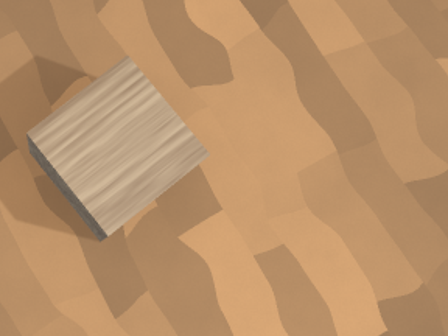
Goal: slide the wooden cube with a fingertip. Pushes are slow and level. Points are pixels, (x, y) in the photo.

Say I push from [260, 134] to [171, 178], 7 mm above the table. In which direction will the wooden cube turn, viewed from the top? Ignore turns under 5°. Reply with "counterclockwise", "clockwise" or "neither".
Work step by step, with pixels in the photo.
In the photo, it goes mostly left.
The center of mass is at [113, 153]. Projected to the push's height, it's at [110, 159].
The push's line passes below the center of mass.
Pushing left, below the center of mass, turns it clockwise.
Answer: clockwise
